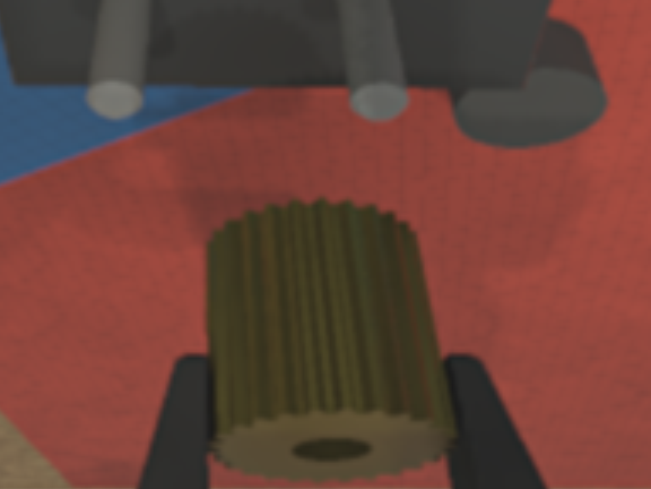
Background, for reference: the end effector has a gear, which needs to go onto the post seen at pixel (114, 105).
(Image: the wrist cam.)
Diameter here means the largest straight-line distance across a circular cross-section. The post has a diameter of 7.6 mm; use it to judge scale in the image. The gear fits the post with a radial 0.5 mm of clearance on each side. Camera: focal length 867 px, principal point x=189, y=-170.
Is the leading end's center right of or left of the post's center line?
Right
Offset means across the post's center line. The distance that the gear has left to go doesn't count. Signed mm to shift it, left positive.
26 mm
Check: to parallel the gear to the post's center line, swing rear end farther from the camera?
No
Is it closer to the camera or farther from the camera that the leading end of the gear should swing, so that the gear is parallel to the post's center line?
Farther
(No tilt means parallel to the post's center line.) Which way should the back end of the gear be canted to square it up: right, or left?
It should be canted left.
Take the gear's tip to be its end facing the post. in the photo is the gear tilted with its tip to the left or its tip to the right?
left
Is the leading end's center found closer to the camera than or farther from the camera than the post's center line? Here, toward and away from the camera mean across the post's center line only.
Farther
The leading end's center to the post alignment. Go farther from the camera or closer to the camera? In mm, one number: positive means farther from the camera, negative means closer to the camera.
-8
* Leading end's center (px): x=310, y=248
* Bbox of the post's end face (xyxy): [93, 93, 134, 118]
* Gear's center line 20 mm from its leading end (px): x=330, y=438
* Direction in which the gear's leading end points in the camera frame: [0.00, -0.65, 0.76]
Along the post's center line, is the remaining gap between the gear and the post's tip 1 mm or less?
No
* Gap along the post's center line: 14 mm
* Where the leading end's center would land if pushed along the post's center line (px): x=302, y=146
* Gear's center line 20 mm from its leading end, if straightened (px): x=325, y=434
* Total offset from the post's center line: 27 mm
